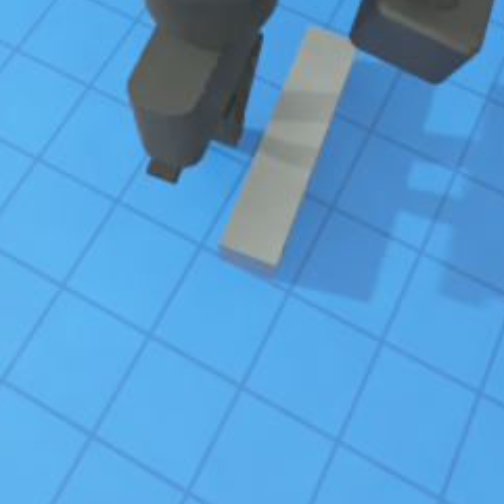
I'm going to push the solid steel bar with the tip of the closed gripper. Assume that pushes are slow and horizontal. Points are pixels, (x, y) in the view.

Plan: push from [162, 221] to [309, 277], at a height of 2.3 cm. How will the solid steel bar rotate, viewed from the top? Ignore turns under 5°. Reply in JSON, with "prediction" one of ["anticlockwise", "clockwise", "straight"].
{"prediction": "anticlockwise"}
